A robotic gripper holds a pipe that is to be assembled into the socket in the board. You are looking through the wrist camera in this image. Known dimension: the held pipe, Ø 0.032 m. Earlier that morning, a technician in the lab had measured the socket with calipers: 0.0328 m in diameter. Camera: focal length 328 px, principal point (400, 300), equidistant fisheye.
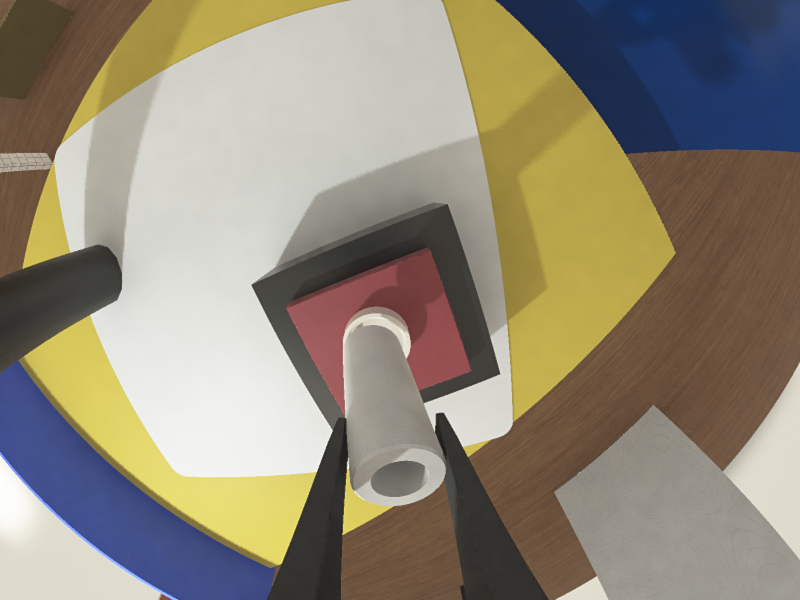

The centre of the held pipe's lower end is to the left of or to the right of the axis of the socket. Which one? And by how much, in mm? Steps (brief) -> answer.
Tip at (372, 351), socket at (376, 345)
Gap along the axis ≈ 18.7 mm
Pushed straight in, it lands at (372, 337)
Its miss has a component of 4.1 px to the left
Scale that way ≈ 1.67 px/mm
Offset = 4.1 / 1.67 = 2.5 mm
Answer: left, 2.5 mm

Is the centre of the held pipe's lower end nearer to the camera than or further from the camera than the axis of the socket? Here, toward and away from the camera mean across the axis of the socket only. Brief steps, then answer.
Tip at (372, 351), socket at (376, 345)
Gap along the axis ≈ 18.7 mm
Pushed straight in, it lands at (372, 337)
Its miss has a component of 7.4 px nearer to the camera
Scale that way ≈ 1.51 px/mm
Offset = 7.4 / 1.51 = 4.9 mm
Answer: nearer

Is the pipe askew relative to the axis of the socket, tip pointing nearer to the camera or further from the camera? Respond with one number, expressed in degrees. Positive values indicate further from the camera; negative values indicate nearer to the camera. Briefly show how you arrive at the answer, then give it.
If it were straight, the pipe would be seen about 27° from end-on
It's seen about 29° from end-on
Its tail end leans 29 - 27 = 2° further from the camera, so its tip points nearer to the camera
Answer: -2

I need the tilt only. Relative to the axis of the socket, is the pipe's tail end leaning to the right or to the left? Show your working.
Tip at (372, 351)
50 mm back along its center line: (384, 408)
If it were straight, that would be at (370, 406)
The difference has a component of 14.2 px to the right
At about 2.44 px/mm, that's 14.2 / 2.44 = 5.8 mm
Its tail end leans asin(5.8 / 50) = 7° that way, so its tip points to the left
Answer: right
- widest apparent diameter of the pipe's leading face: 58 px
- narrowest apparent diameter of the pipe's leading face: 51 px
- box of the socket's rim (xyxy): [349, 319, 403, 368]
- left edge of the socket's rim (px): (349, 344)
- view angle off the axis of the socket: 26 degrees
